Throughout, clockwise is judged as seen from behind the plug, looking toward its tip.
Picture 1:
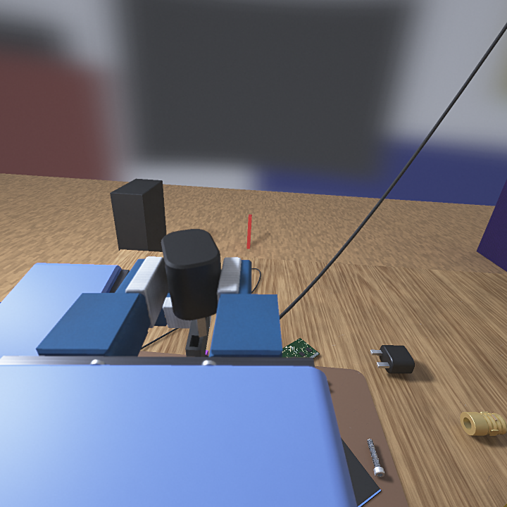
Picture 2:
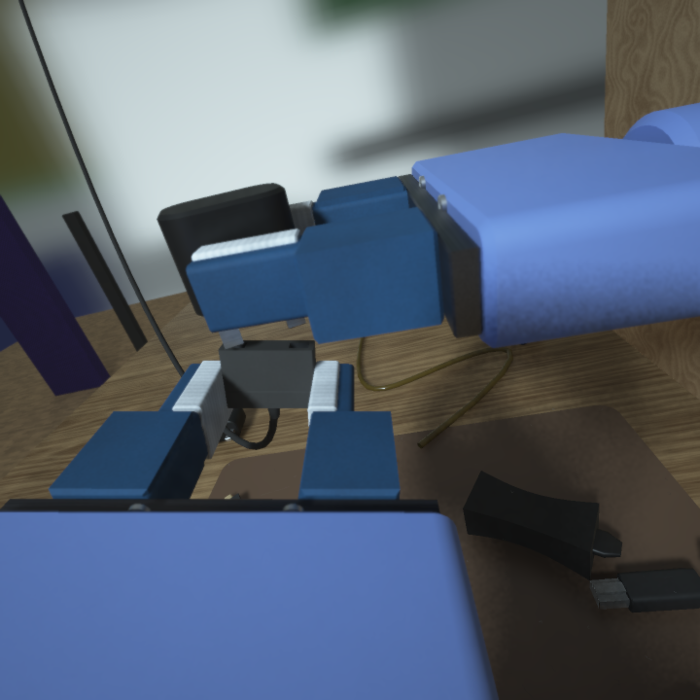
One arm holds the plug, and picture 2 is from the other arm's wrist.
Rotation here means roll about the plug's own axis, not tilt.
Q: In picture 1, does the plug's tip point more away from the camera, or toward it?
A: Away
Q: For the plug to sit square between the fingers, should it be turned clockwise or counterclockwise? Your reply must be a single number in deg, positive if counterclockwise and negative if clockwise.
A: -21
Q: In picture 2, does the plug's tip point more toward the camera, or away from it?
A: Away
